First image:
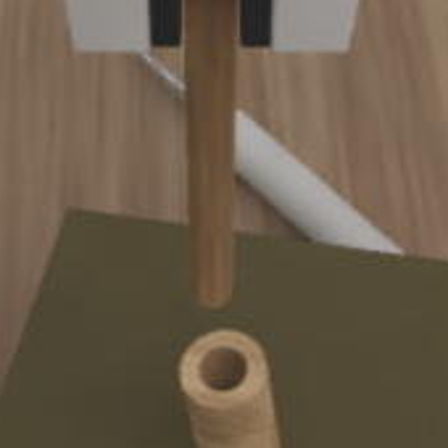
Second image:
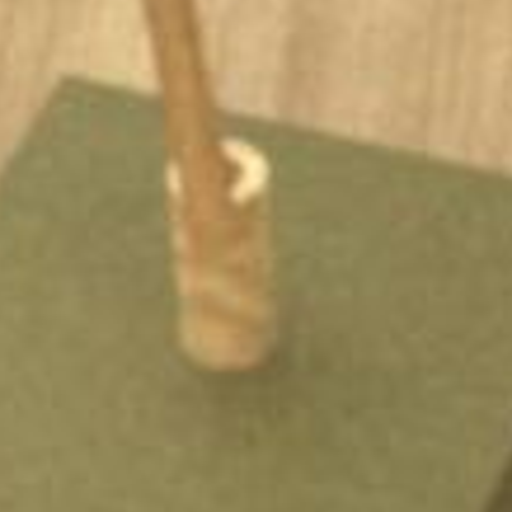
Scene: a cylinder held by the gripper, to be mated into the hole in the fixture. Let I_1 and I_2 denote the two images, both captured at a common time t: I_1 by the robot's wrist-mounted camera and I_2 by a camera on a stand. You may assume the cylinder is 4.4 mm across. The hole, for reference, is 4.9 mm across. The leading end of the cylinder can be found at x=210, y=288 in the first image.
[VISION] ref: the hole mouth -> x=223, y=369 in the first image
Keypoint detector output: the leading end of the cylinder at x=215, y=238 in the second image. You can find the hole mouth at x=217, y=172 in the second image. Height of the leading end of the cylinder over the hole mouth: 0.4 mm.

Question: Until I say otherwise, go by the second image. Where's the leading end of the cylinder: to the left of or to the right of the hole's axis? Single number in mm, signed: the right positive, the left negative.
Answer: -0.6
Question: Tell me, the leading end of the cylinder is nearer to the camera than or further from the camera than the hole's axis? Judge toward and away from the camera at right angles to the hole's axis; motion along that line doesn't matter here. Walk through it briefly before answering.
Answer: The second image: bottom at x=215, y=238, hole at x=217, y=172
The first image: bottom at x=210, y=288, hole at x=223, y=369
Let g be the gap along the axis, d the offset away from the second image's camera, and s the offset to the right in the second image
s ≈ -0.6 mm
In the second image it looks -5.7 mm out along the axis: 0.74 g + 0.67 d = -5.7
In the first image it looks 8.0 mm out along the axis: 0.5 g - 0.87 d - 0.02 s = 8.0
Solving: g = 0.4 mm, d = -9.0 mm
Answer: Nearer
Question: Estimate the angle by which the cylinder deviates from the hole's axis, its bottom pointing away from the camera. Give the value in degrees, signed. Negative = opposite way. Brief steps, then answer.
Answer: If it were straight, the cylinder would be seen about 47° from end-on
It's seen about 51° from end-on
Its rear end leans 51 - 47 = 4° further from the camera, so its bottom points nearer to the camera
Answer: -4
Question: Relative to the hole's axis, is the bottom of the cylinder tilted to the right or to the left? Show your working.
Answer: Bottom at x=215, y=238
20 mm back along its center line: x=178, y=54
If it were straight, that would be at x=202, y=61
The difference has a component of 23.2 px to the left
At about 12.08 px/mm, that's 23.2 / 12.08 = 1.9 mm
Its rear end leans asin(1.9 / 20) = 5° that way, so its bottom points to the right
Answer: Right
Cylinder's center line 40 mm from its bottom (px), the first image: x=210, y=41
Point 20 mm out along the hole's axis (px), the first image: x=200, y=254
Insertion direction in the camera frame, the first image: [0.11, 0.70, 0.70]
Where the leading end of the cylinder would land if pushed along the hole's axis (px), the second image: x=215, y=242
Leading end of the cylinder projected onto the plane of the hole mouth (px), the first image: x=211, y=291
